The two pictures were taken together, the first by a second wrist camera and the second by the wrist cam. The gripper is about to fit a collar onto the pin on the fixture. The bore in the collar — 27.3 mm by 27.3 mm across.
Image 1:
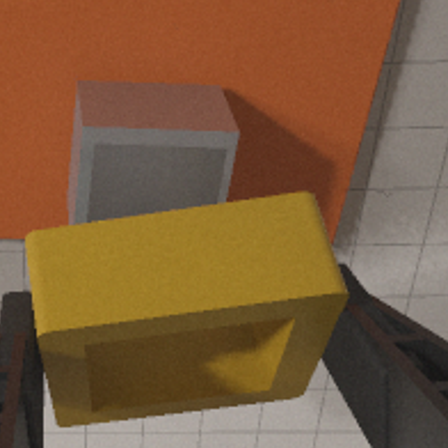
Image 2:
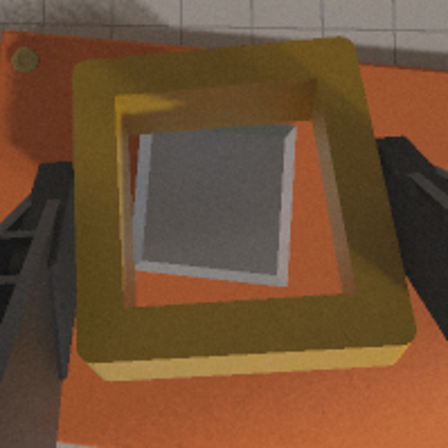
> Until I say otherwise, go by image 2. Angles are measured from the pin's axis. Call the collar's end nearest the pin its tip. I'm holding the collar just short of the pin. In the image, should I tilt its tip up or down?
Up
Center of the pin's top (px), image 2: [213, 198]
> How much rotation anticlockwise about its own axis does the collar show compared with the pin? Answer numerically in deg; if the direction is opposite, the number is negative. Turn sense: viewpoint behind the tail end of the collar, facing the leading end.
10
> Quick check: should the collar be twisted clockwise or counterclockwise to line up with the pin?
clockwise
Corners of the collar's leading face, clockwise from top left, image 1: [22, 231], [316, 188], [277, 311], [45, 342]
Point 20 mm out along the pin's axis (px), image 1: [169, 274]
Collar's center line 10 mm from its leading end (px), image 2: [226, 198]
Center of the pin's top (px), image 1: [152, 201]
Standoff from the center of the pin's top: 20 mm
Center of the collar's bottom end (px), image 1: [163, 275]
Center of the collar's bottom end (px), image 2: [229, 220]
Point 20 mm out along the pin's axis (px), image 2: [222, 219]
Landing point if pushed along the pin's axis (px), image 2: [219, 199]
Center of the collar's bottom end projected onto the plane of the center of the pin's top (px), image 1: [147, 201]
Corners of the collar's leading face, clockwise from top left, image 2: [88, 103], [344, 80], [403, 365], [95, 382]
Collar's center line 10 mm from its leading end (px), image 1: [177, 337]
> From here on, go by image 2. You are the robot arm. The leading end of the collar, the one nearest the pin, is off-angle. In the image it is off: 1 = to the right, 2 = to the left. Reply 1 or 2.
1
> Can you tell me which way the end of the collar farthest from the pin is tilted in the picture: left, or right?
Left
